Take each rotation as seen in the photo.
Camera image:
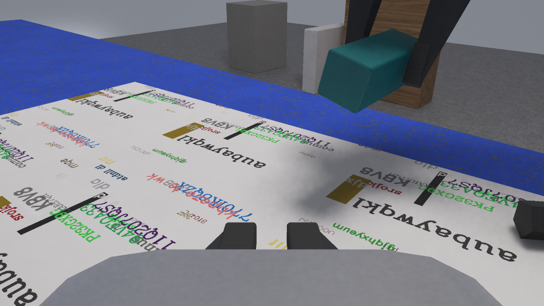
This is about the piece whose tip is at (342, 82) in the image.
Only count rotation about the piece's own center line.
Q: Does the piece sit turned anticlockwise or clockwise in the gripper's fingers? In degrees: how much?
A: 14.7 deg clockwise
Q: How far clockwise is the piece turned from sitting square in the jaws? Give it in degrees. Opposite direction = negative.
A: 14.7
